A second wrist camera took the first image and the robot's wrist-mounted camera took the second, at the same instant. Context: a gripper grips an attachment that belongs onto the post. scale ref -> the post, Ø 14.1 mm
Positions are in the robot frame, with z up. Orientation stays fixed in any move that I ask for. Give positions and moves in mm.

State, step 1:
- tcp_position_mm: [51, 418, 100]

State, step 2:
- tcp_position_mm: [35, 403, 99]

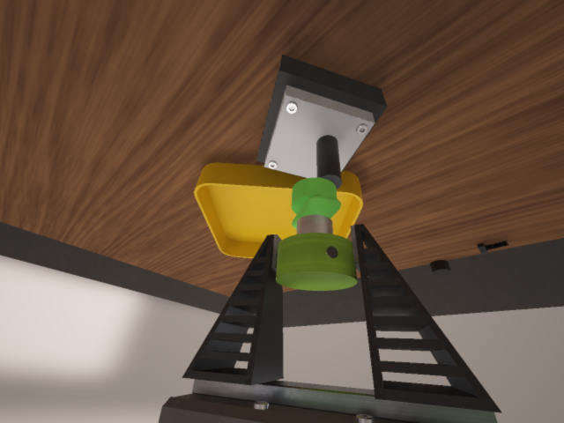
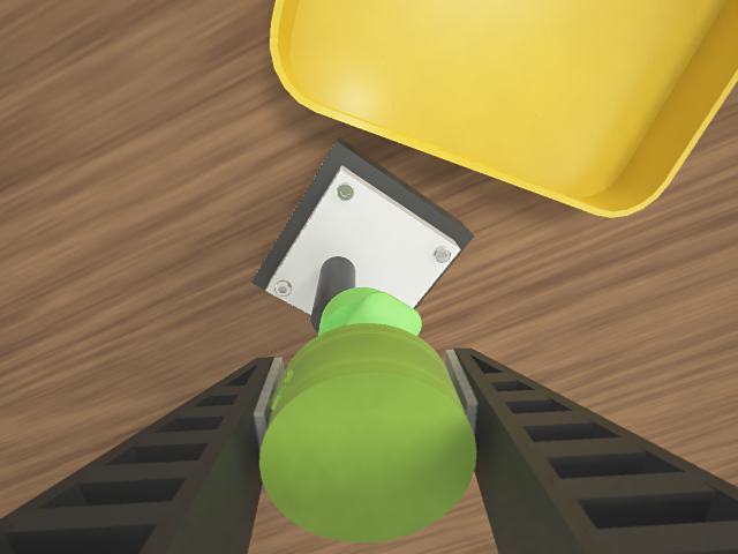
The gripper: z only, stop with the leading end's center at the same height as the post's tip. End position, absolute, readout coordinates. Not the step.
[35, 403, 95]
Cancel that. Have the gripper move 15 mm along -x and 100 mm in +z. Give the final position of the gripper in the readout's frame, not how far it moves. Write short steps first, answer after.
Now at [35, 403, 99]
Move by [-15, 0, 100]
x: 35 - 15 = 20
y: 403 + 0 = 403
z: 99 + 100 = 199
Answer: [20, 403, 199]
